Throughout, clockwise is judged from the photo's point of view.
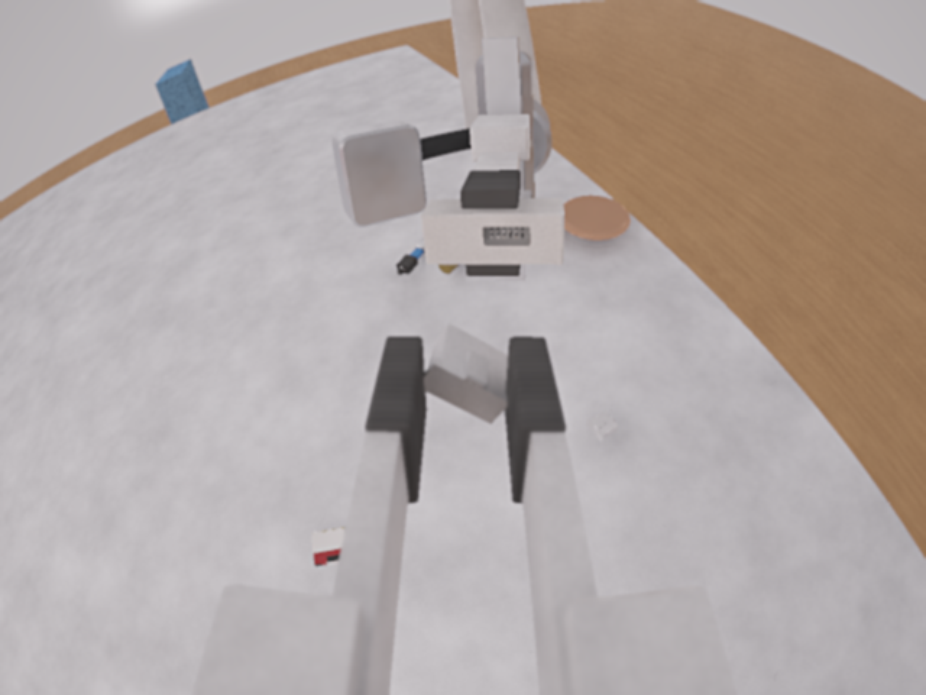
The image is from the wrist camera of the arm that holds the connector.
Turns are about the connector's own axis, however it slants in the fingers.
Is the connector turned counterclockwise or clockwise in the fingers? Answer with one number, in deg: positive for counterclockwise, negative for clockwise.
-29.8
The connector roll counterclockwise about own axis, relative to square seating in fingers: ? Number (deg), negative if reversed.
-29.8
